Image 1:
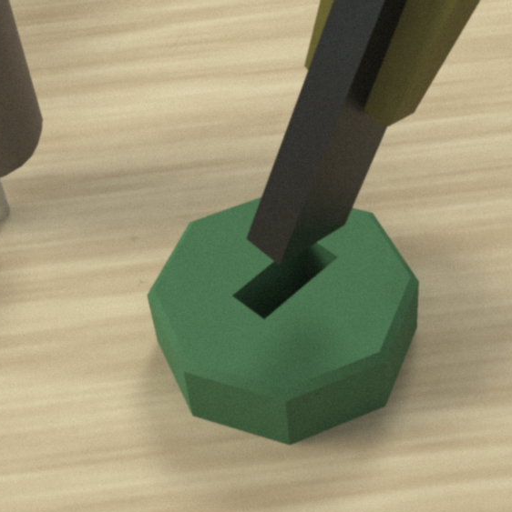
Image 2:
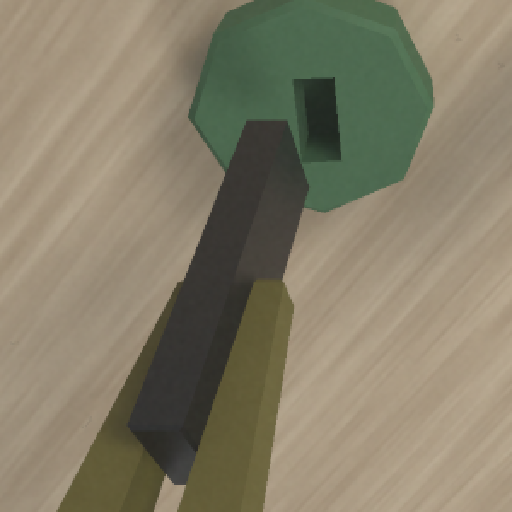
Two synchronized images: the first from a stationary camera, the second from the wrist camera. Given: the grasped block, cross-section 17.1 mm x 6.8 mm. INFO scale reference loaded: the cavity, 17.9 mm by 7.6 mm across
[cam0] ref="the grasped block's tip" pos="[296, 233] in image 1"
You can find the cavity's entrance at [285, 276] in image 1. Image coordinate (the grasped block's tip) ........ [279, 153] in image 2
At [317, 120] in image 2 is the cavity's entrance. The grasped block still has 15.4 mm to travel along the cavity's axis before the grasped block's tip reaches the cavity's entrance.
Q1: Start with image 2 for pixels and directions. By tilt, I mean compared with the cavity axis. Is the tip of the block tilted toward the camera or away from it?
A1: toward
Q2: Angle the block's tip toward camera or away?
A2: away
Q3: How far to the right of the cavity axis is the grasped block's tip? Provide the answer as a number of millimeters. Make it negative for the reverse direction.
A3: -5.0
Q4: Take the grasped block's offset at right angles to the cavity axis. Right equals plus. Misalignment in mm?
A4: -5.0 mm
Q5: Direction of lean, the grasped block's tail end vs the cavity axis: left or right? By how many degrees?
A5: 3 degrees left
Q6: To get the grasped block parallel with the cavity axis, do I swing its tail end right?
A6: Yes
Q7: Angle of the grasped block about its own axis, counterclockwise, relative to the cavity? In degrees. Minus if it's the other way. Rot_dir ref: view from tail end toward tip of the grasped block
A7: 3
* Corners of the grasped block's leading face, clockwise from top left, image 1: [249, 241], [312, 205], [340, 226], [278, 264]
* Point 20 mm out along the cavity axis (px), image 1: [278, 194]
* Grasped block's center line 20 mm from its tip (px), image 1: [336, 133]
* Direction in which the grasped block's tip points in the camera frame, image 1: [-0.30, 0.71, 0.64]
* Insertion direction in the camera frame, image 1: [0.04, 0.64, 0.77]
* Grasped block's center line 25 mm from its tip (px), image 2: [238, 274]
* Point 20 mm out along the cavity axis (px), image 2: [306, 171]
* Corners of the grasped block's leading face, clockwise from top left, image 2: [250, 120], [286, 120], [306, 184], [274, 184]
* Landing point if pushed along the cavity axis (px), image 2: [290, 115]
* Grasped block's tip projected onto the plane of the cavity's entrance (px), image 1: [300, 295]
